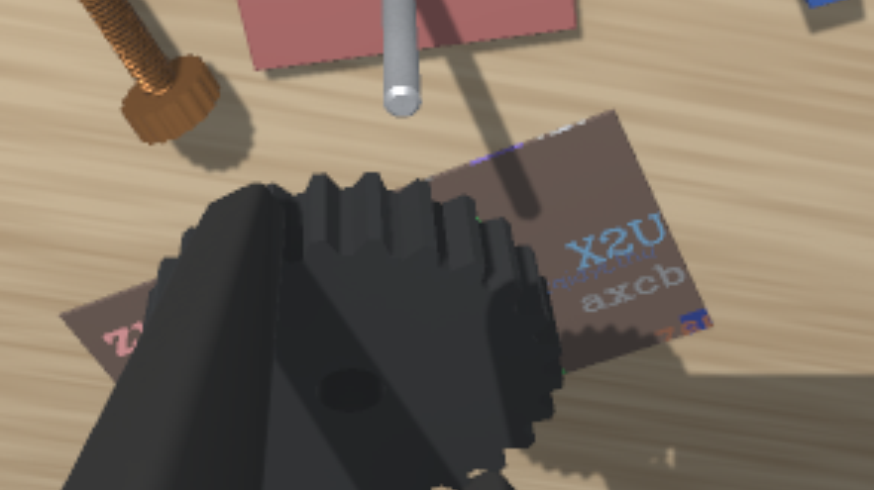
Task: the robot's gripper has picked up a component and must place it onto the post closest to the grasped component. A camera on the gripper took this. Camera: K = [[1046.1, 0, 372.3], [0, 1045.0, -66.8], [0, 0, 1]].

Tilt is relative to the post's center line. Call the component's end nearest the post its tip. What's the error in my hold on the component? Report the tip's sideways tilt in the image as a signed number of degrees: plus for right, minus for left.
-2.2°

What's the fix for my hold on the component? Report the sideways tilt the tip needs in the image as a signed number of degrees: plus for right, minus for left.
2.2°

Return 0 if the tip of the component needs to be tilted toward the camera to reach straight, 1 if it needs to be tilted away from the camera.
1

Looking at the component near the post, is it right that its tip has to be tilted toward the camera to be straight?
No

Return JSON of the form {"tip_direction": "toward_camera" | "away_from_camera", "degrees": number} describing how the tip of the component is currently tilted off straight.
{"tip_direction": "toward_camera", "degrees": 4.1}

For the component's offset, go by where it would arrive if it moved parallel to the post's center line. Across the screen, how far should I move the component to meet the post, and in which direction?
6.4 mm to the right

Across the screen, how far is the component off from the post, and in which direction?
6.4 mm to the left

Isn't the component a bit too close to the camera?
Yes
